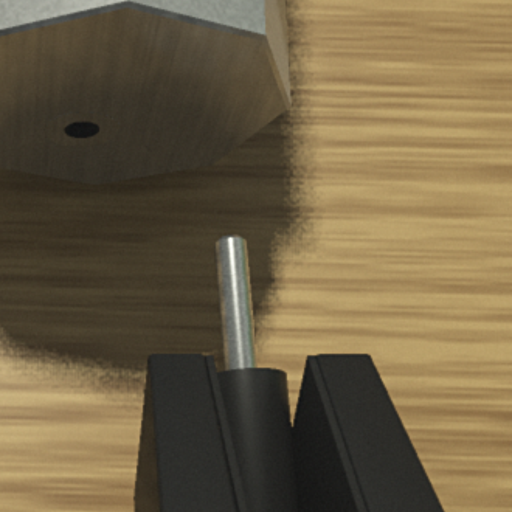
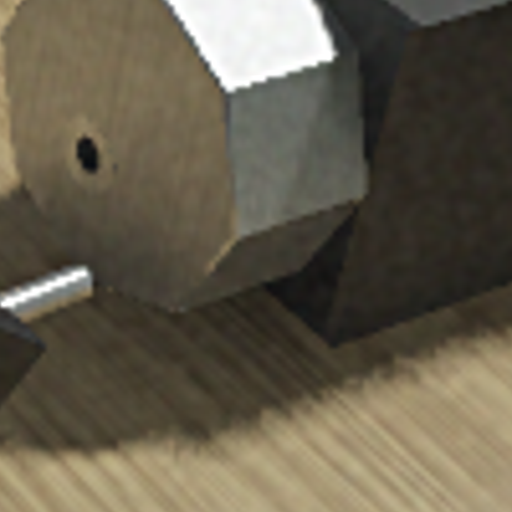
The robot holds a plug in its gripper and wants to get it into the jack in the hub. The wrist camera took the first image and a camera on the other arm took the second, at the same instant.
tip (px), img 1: (229, 238)
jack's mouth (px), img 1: (81, 129)
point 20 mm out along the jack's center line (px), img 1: (84, 280)
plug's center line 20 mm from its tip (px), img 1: (243, 395)
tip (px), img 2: (84, 280)
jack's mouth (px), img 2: (88, 154)
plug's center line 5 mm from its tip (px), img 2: (49, 294)
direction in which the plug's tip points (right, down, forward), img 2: [0.86, -0.29, 0.42]
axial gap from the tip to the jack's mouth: 1.43 cm
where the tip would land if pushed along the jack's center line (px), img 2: (185, 246)
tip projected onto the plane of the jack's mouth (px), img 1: (225, 132)

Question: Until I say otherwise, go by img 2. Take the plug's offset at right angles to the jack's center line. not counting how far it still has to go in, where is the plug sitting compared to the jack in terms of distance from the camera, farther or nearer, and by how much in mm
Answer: nearer, 12.3 mm

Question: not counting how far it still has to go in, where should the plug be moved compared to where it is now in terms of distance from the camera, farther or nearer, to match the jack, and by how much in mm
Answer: farther, 12.3 mm

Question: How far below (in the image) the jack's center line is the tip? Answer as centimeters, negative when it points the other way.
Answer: 1.35

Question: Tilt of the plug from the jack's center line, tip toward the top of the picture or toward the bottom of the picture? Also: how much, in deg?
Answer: 3° up
